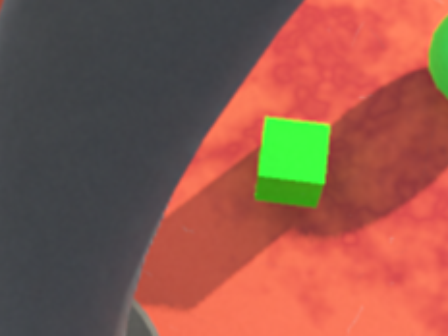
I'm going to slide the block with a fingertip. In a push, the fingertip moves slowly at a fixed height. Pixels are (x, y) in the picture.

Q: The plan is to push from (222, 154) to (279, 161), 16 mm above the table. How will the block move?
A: It slides along with almost no turn.
